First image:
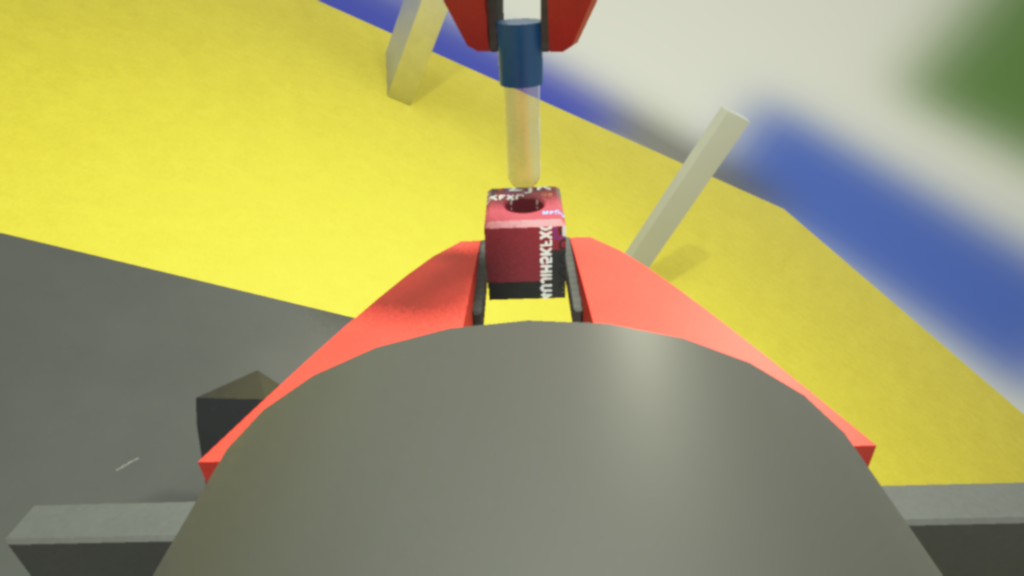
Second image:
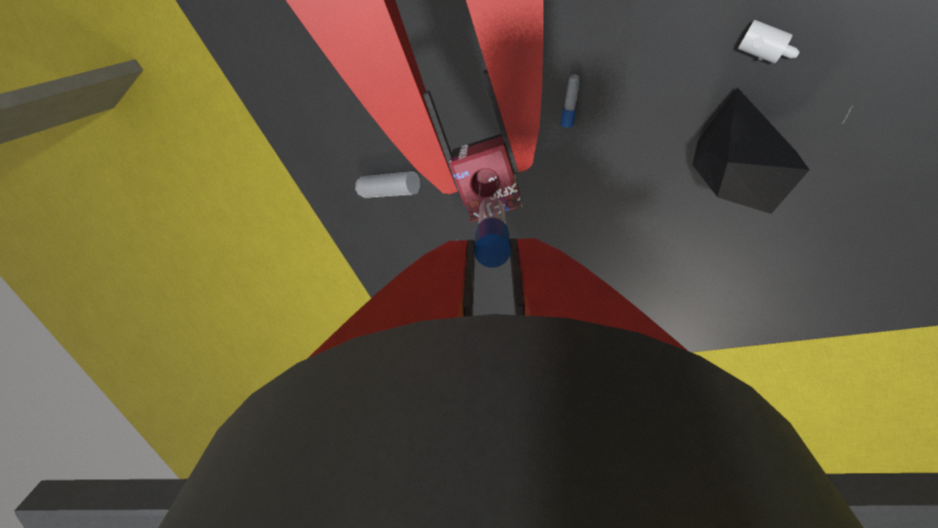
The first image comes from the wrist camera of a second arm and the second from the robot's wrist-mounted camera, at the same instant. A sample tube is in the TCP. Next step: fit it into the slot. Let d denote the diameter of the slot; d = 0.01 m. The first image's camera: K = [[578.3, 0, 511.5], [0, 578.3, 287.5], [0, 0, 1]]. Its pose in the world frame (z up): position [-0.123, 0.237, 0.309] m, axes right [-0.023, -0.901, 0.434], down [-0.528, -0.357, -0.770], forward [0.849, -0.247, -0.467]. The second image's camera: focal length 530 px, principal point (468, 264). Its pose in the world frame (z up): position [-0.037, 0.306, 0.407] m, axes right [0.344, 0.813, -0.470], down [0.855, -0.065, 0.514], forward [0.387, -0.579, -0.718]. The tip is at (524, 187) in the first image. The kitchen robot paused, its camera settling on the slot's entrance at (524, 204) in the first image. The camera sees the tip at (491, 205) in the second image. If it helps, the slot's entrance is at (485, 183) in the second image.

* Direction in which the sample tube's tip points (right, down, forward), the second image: [0.04, -0.42, 0.91]
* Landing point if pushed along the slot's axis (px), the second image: (491, 204)
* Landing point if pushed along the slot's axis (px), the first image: (524, 192)
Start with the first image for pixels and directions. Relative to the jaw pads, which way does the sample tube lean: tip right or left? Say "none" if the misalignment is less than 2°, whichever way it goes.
none
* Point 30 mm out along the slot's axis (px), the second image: (484, 212)
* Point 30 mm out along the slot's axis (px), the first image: (520, 81)
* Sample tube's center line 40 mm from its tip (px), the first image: (519, 22)
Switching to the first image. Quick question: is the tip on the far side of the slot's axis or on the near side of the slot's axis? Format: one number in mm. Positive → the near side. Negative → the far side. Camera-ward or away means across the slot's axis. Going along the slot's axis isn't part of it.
-7.9
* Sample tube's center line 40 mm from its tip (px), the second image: (492, 250)
